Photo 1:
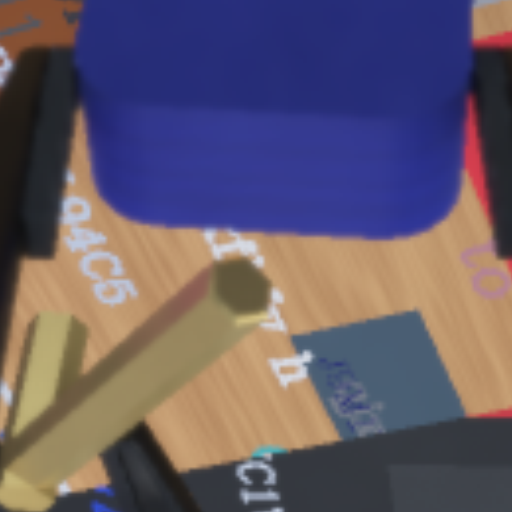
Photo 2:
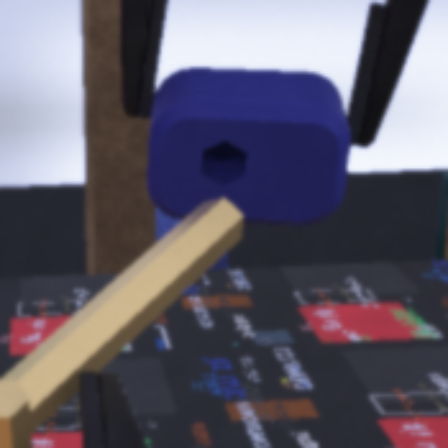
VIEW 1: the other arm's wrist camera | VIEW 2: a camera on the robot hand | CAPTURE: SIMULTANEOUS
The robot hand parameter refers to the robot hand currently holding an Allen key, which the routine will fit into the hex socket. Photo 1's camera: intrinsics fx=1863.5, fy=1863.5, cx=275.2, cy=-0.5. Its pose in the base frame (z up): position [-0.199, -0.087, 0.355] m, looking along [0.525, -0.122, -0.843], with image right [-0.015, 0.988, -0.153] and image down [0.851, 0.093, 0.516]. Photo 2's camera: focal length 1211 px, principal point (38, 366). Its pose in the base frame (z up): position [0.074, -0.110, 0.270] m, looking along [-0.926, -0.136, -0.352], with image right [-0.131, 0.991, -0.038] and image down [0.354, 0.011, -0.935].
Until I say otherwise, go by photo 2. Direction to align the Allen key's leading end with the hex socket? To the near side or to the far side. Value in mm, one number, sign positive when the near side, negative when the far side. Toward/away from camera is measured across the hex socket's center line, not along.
0.0

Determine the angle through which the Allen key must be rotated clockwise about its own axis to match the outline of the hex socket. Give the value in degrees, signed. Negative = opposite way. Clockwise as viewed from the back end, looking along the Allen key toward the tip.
0

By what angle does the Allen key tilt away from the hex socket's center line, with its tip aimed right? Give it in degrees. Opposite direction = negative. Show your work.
Tip at (224, 218)
30 mm back along its center line: (98, 332)
If it were straight, that would be at (226, 337)
The difference has a component of 130.0 px left
At about 8.39 px/mm, that's 130.0 / 8.39 = 15.5 mm
Its back end leans asin(15.5 / 30) = 31° that way, so its tip points right
Answer: +31

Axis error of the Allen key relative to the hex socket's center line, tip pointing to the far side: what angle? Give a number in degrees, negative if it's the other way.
-4
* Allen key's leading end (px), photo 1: (242, 287)
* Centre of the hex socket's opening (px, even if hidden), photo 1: (235, 159)
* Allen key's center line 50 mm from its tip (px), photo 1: (26, 469)
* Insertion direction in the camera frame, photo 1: [-0.02, -0.71, -0.71]
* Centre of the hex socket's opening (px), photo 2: (223, 163)
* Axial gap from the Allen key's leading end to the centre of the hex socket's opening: 17.6 mm
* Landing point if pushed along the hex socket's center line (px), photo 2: (223, 163)
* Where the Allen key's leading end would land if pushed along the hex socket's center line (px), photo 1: (235, 159)
